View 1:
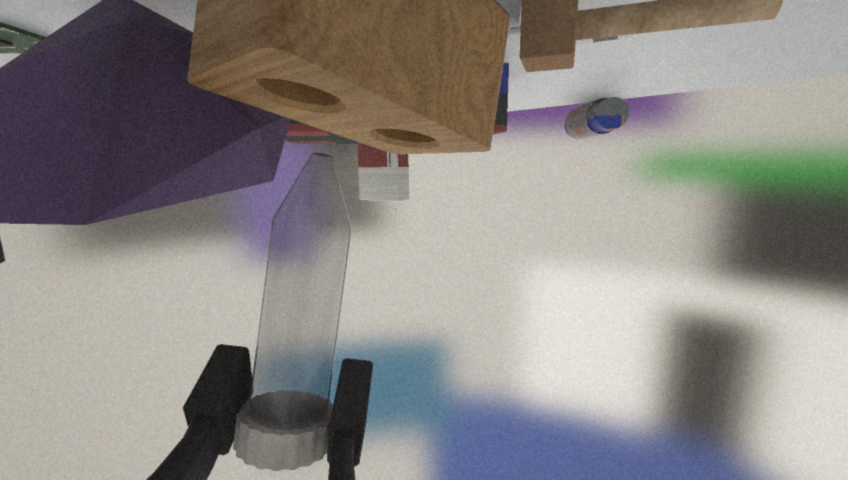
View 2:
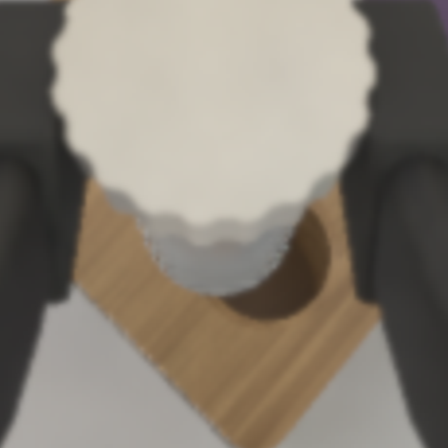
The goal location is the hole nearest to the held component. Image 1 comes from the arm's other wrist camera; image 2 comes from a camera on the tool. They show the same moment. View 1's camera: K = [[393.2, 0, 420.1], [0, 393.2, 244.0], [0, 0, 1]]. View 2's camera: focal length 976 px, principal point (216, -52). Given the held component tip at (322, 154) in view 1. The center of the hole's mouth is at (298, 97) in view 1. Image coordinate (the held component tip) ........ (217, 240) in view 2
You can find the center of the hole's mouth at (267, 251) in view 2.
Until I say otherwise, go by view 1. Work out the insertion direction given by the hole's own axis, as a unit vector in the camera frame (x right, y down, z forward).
[0.14, -0.99, -0.03]
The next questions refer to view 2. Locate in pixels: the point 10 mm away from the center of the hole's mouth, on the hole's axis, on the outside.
(271, 236)
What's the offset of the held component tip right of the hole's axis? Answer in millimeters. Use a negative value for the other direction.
-6.2
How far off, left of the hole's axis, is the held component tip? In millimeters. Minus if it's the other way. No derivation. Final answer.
6.2
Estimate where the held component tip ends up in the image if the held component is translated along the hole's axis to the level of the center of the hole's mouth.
(217, 256)
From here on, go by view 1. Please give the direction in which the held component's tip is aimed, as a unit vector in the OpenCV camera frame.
[0.14, -0.99, -0.03]
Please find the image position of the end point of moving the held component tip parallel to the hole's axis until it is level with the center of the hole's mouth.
(329, 102)
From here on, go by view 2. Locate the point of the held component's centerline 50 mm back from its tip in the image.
(214, 108)
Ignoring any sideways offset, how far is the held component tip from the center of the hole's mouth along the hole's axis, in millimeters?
10.6 mm
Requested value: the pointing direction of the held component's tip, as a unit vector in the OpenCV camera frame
[0.01, 0.45, 0.89]
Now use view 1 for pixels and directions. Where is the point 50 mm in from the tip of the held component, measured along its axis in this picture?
(290, 396)
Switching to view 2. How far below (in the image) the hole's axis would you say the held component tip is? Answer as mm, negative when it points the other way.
0.6
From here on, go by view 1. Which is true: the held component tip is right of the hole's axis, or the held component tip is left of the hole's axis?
right
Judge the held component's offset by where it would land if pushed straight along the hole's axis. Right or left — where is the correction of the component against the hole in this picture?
Left
